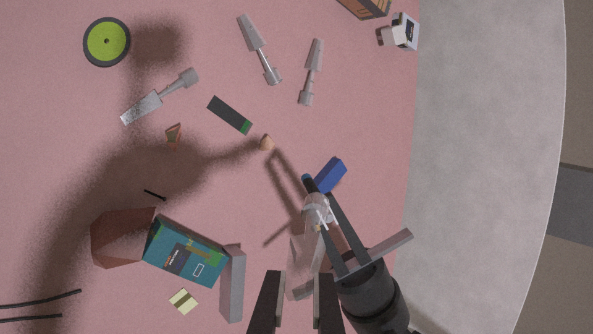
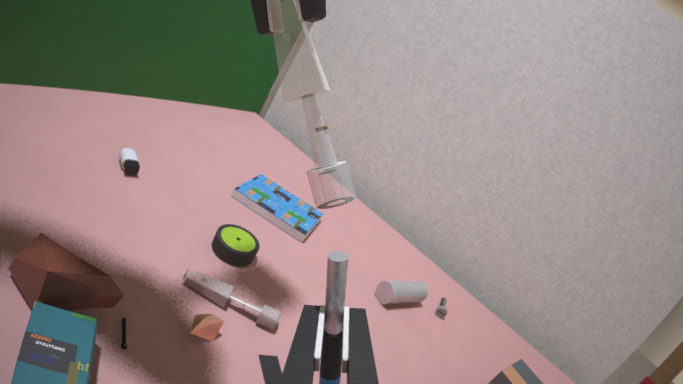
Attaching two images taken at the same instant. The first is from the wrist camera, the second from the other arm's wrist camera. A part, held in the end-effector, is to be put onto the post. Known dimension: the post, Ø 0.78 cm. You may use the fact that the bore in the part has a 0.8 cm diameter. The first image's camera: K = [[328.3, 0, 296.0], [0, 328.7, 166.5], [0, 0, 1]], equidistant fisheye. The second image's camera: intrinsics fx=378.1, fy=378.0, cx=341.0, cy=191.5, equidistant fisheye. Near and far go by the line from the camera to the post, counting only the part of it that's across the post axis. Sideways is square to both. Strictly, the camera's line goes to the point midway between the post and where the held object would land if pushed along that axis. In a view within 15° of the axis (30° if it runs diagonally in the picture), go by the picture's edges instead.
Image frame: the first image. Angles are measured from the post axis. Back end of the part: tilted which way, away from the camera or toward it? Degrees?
Toward the camera, 11°

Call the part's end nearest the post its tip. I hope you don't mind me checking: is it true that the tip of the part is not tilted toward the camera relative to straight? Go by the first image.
Yes

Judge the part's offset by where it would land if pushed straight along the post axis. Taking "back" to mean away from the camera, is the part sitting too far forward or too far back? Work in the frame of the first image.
too far forward

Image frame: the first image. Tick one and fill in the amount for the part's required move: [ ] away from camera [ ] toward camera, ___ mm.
Away from camera, 24.9 mm

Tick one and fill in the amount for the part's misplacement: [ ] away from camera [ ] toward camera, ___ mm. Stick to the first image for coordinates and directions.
Toward camera, 24.9 mm

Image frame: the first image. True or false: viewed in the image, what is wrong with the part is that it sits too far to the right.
False

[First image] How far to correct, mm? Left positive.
-2.1 mm

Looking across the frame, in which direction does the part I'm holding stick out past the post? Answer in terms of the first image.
To the left.

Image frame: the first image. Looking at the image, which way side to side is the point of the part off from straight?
Right
